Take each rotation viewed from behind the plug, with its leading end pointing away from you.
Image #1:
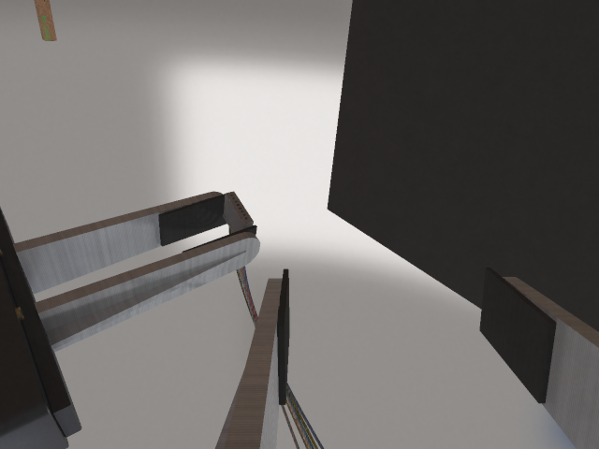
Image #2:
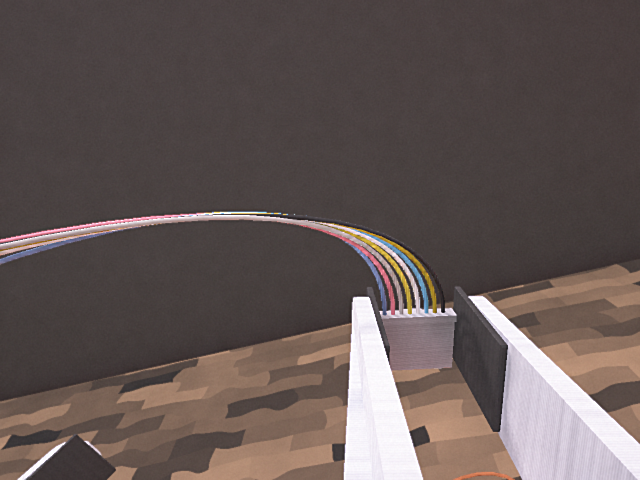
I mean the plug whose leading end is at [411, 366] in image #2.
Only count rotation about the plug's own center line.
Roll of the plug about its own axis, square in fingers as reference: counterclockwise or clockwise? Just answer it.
counterclockwise
